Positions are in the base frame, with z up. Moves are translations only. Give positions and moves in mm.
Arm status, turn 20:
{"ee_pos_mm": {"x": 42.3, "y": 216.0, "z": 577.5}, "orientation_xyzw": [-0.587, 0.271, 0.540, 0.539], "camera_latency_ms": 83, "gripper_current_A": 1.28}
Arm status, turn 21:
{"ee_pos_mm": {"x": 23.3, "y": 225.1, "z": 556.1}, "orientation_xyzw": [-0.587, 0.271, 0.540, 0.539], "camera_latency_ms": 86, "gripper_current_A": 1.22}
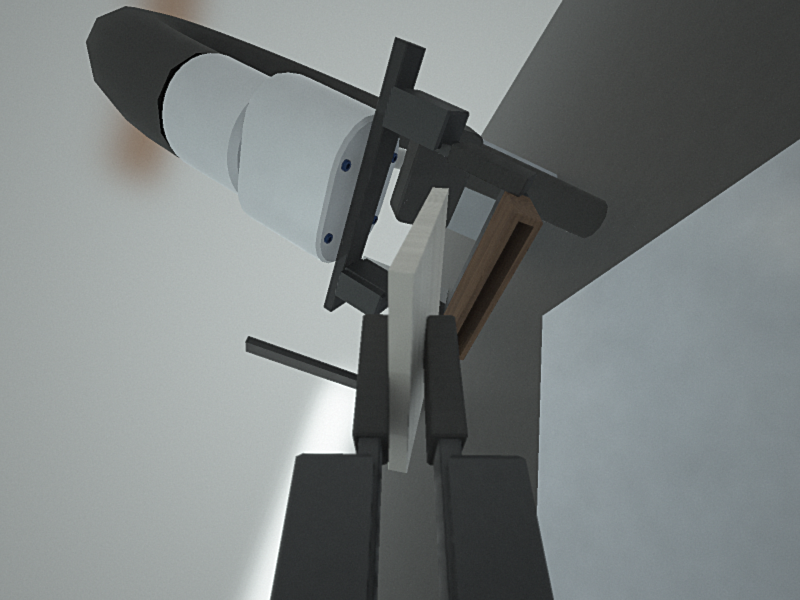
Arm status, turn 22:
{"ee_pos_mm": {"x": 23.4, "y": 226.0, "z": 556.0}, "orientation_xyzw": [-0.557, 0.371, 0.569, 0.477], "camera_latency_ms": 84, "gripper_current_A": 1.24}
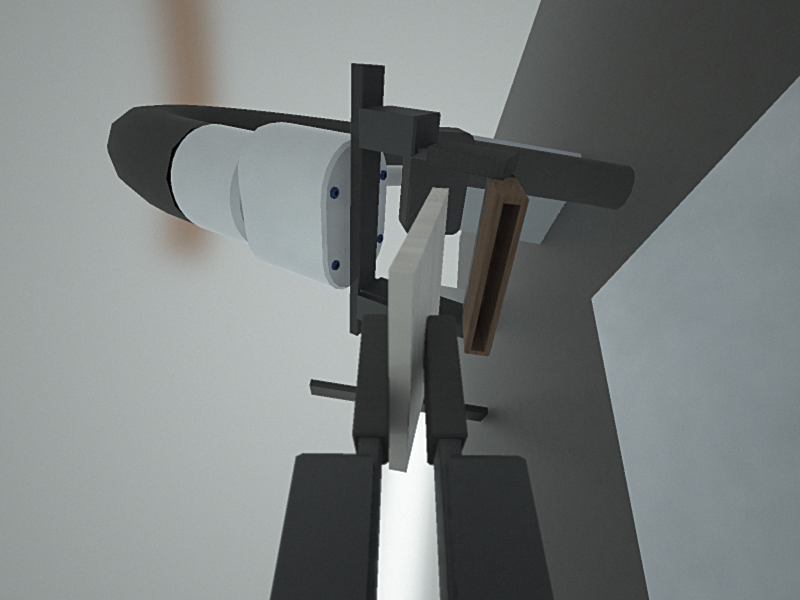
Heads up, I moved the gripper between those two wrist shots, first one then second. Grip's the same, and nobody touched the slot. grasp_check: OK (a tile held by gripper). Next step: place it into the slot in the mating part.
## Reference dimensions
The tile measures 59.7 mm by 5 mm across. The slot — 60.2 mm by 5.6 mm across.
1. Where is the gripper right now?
{"x": 23.4, "y": 226.0, "z": 556.0}
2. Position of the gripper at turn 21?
{"x": 23.3, "y": 225.1, "z": 556.1}
